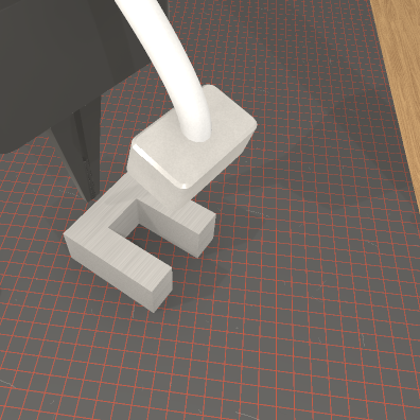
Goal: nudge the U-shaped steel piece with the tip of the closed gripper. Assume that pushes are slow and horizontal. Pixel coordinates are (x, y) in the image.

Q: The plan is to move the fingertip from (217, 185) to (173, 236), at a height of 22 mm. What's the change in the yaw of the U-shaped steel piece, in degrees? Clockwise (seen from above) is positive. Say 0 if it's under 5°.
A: 24
